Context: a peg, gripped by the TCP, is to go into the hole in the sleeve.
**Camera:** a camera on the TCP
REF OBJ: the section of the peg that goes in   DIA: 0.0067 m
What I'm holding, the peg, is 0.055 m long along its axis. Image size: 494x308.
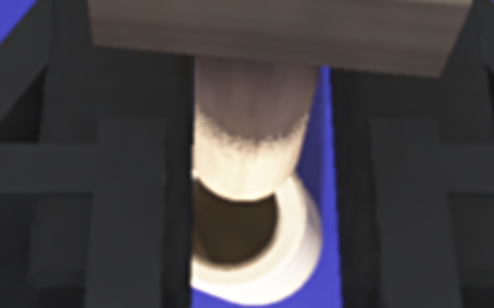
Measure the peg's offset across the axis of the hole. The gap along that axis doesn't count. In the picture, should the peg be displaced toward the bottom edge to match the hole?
Yes
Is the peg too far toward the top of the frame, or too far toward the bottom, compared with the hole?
Too far toward the top
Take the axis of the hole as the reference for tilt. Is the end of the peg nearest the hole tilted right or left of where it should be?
left
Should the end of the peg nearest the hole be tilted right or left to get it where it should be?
right
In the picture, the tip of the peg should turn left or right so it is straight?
right
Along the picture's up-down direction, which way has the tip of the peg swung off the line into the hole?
Downward
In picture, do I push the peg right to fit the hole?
No
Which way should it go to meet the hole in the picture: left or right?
Left
